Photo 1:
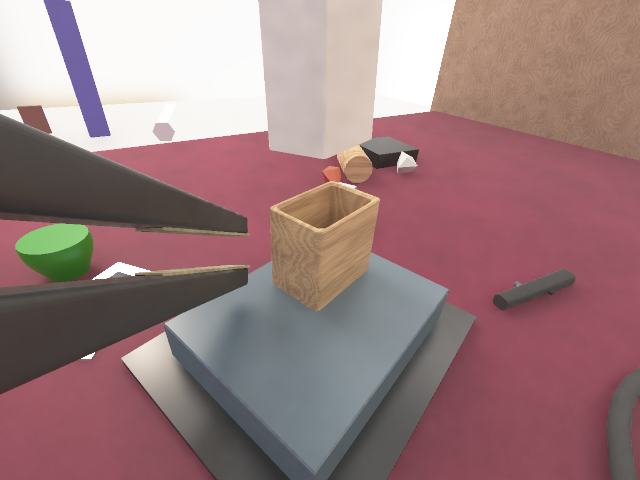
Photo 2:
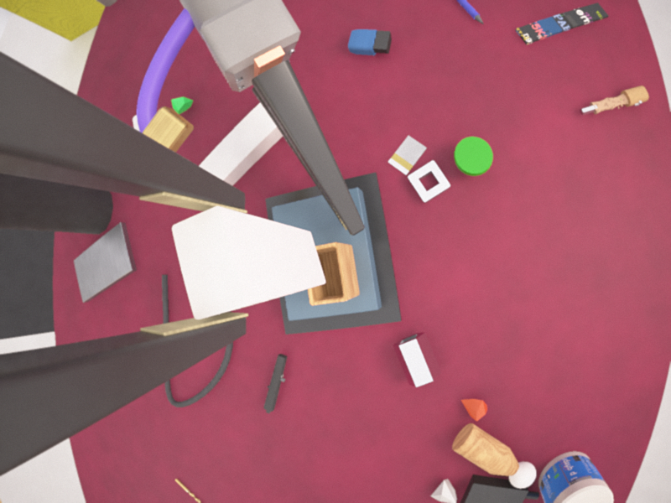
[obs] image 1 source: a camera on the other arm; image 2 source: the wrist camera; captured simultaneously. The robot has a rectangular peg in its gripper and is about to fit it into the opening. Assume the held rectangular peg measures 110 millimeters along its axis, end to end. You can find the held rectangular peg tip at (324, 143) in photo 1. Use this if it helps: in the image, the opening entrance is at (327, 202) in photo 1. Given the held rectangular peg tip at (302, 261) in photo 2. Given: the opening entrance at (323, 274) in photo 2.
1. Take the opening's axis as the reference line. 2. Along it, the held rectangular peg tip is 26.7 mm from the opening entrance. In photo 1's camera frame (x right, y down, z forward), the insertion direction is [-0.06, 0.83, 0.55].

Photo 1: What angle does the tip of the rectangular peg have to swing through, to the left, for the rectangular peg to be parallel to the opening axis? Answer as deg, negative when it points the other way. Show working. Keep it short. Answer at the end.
Tip at (324, 143)
30 mm back along its center line: (325, 37)
If it were straight, that would be at (330, 38)
The difference has a component of 5.8 px to the left
At about 3.48 px/mm, that's 5.8 / 3.48 = 1.7 mm
Its rear end leans asin(1.7 / 30) = 3° that way, so its tip points to the right
Answer: 3

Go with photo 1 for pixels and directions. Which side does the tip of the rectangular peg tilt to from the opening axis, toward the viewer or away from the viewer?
Toward

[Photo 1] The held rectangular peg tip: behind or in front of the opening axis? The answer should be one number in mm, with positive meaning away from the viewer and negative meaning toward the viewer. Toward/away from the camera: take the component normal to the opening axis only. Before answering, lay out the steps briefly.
Photo 1: tip at (324, 143), opening at (327, 202)
Photo 2: tip at (302, 261), opening at (323, 274)
Let g be the gap along the axis, d the offset away from photo 1's camera, and s the offset to the right in photo 1
s ≈ -2.8 mm
In photo 1 it looks 19.6 mm out along the axis: 0.9 g + 0.44 d + 0.01 s = 19.6
In photo 2 it looks -9.2 mm across the axis (down is positive): 0.77 d + 0.64 s = -9.2
Solving: g = 26.5 mm, d = -9.6 mm
Answer: -9.6

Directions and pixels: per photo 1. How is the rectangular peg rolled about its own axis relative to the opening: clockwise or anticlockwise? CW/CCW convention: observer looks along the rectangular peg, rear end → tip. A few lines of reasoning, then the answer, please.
Across its tip, its midline runs from (298, 139) to (351, 147)
Matched to the opening, that would run from (301, 139) to (349, 148)
So it's rolled about 8° anticlockwise
Answer: Anticlockwise

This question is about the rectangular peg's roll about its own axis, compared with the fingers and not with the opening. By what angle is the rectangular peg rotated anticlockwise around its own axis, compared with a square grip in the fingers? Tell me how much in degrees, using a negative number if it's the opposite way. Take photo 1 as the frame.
17

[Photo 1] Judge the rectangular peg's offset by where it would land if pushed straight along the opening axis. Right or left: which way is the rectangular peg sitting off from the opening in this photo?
left

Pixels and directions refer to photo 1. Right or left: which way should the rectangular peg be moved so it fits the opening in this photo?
right
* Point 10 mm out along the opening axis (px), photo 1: (329, 179)
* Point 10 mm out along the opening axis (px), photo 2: (319, 274)
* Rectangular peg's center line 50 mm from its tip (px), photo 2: (272, 262)
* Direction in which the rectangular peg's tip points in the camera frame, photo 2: [0.21, 0.02, 0.98]
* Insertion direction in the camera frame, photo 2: [0.29, 0.02, 0.96]
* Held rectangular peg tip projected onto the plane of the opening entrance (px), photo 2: (316, 261)
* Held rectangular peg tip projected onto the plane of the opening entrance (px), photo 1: (319, 213)
